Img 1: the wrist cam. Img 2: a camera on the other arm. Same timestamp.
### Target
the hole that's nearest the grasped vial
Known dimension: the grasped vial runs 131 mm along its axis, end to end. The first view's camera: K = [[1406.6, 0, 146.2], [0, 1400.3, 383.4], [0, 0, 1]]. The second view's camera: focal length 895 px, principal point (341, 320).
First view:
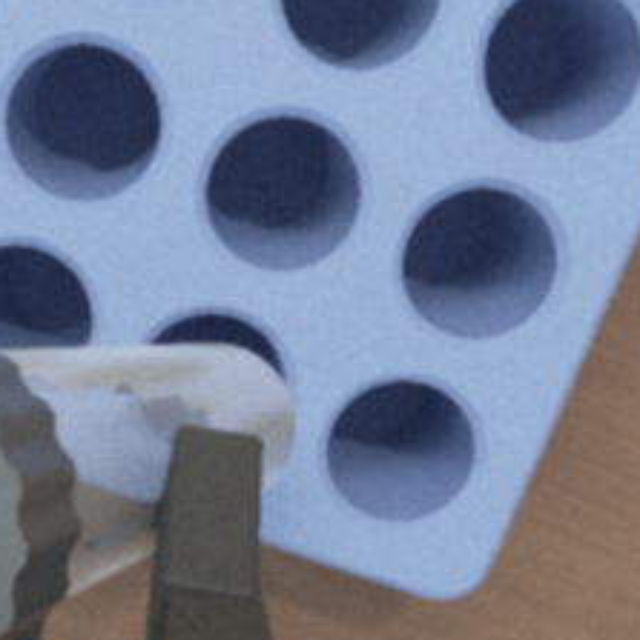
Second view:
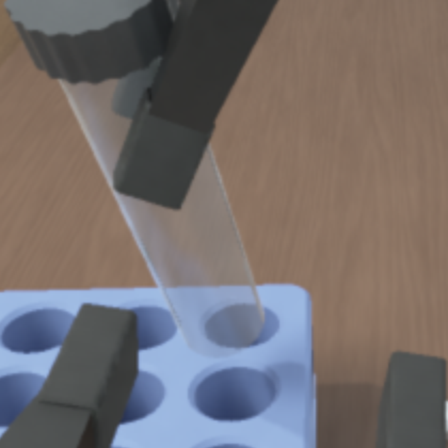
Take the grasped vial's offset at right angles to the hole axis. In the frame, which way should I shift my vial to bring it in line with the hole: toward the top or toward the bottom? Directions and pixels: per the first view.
bottom
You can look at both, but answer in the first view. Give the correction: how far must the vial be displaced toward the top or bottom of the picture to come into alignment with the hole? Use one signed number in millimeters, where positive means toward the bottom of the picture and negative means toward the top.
+1.2 mm
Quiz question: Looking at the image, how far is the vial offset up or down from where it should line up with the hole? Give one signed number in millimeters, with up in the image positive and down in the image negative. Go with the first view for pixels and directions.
+1.2 mm
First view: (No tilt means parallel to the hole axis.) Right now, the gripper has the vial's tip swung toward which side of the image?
Right
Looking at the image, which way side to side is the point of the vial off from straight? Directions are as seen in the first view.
Right
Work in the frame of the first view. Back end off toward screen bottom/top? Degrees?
Toward screen top, 11.7°
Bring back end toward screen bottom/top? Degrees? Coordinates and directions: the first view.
Toward screen bottom, 11.7°
